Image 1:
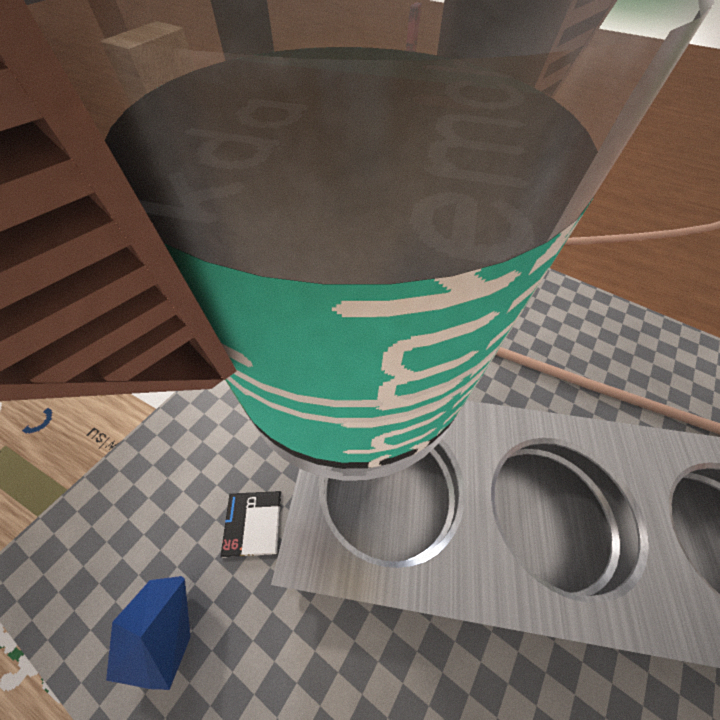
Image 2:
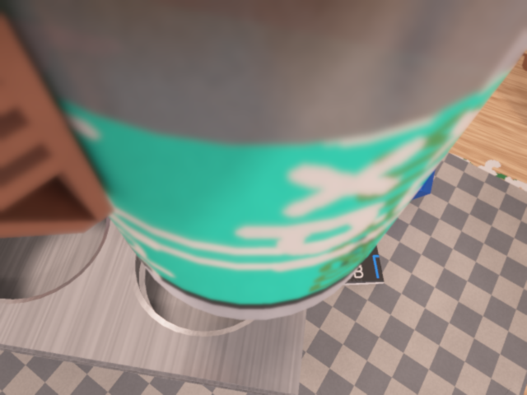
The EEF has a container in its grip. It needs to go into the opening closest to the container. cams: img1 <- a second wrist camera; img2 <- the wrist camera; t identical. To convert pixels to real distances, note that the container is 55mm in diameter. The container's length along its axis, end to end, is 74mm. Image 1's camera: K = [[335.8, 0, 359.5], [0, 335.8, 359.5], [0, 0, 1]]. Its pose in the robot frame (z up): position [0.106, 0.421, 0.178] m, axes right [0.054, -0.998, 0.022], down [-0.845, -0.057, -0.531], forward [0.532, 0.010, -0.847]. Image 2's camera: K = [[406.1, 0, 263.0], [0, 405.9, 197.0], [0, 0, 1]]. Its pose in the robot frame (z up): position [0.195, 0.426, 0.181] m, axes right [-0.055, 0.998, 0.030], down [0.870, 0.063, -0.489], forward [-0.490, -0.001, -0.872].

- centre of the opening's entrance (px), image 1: [391, 482]
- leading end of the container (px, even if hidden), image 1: [353, 375]
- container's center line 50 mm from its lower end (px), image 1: [353, 194]
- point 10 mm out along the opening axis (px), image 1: [394, 476]
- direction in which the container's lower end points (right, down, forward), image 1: [-0.02, 0.55, 0.83]
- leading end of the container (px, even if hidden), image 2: [252, 197]
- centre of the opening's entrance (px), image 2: [209, 254]
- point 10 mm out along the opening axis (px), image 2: [206, 244]
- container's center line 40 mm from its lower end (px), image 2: [256, 62]
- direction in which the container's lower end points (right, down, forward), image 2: [-0.03, 0.47, 0.88]
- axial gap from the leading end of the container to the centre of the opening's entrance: 68.0 mm
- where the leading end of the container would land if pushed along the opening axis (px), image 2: [251, 286]
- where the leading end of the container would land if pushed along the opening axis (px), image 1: [352, 452]
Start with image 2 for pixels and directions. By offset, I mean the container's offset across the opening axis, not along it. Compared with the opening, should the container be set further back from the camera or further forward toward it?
Further back
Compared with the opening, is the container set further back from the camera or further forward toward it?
Further forward
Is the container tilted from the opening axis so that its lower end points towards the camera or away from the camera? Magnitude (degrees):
away, 1 deg
